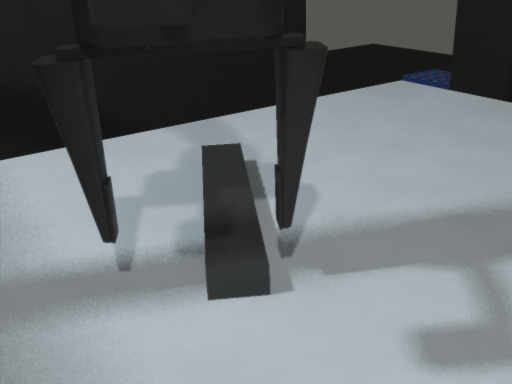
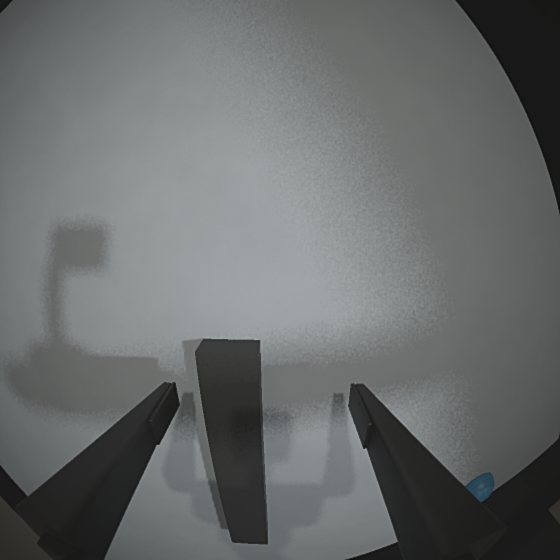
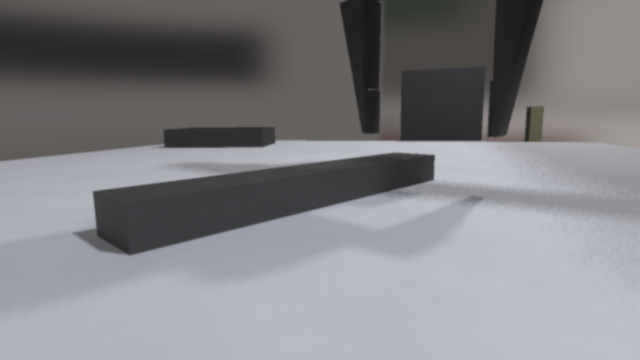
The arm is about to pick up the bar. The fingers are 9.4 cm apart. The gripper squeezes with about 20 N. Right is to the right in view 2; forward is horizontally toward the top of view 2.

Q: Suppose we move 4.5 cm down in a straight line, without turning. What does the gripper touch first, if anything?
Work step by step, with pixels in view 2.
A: Path of the gripper's tip: (262, 397) to (265, 360)
Height above the table: 3.6 cm to -0.8 cm
After 3.7 cm, a finger hits the table at (338, 373).
Answer: The table
